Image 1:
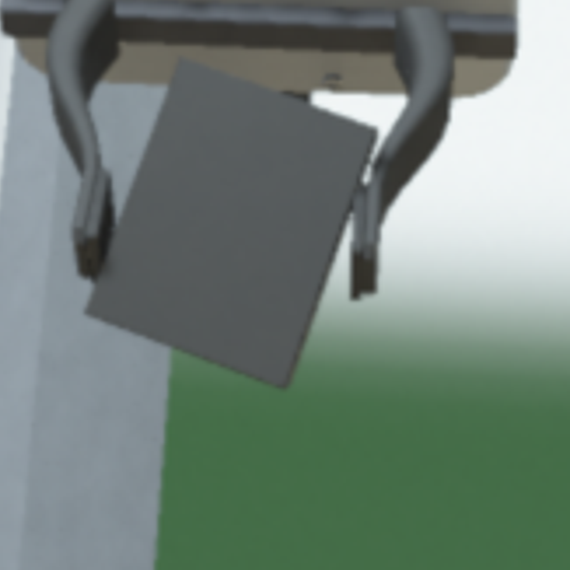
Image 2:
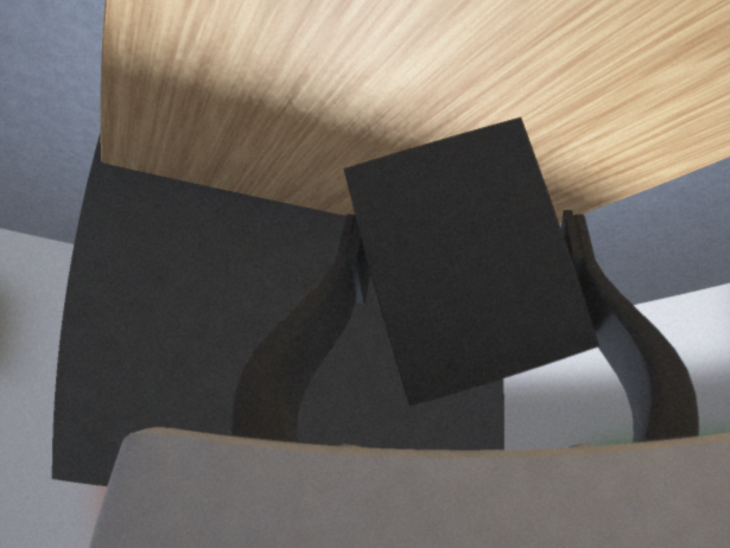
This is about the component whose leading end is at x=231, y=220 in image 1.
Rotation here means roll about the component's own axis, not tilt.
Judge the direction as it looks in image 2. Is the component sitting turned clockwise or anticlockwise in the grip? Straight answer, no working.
Anticlockwise

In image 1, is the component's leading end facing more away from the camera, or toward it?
Toward
